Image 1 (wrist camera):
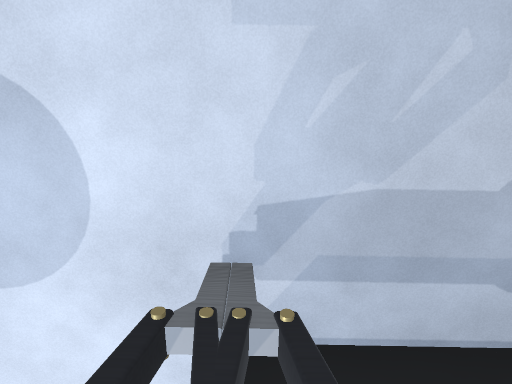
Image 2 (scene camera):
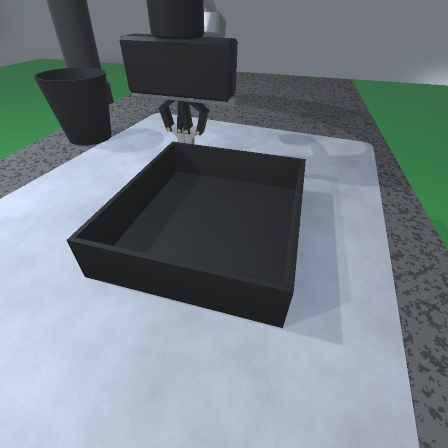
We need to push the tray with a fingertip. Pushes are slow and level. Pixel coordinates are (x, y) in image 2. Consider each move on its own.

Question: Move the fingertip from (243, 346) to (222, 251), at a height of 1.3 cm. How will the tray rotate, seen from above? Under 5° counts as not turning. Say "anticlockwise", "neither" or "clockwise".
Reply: neither

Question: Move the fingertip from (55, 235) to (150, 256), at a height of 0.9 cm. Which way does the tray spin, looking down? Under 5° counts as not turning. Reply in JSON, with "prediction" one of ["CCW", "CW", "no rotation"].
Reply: {"prediction": "CCW"}

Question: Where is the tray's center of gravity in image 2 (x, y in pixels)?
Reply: (212, 215)
